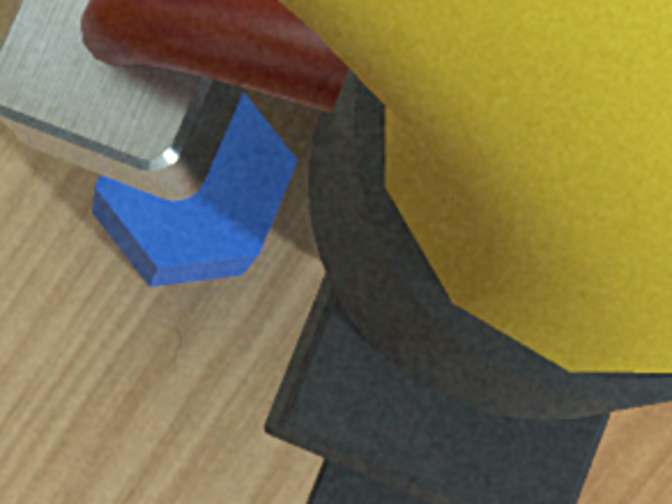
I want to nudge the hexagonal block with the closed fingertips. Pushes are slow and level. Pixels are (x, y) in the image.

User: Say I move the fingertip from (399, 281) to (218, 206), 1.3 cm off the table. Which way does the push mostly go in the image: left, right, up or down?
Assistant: left

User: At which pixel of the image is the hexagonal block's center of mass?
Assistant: (190, 187)

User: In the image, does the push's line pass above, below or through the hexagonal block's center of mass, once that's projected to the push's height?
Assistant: Through it

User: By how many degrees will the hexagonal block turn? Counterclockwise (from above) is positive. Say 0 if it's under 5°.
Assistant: 0
